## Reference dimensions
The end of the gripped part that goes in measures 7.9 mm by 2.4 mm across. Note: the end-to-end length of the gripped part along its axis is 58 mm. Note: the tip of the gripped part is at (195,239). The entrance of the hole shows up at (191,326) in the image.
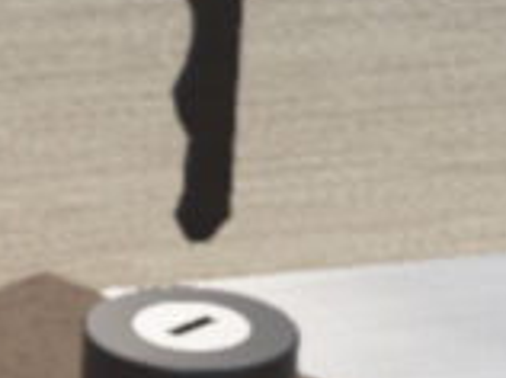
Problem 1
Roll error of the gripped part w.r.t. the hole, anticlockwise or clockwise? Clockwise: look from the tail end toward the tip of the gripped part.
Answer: clockwise

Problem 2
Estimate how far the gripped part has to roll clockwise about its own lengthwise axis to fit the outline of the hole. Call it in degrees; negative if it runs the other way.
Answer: -26
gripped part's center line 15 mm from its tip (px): (202,124)
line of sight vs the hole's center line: 67 degrees
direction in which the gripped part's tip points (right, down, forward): [-0.05, 0.88, 0.47]
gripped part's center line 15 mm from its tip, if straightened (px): (202,121)
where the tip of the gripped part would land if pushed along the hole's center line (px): (191,326)
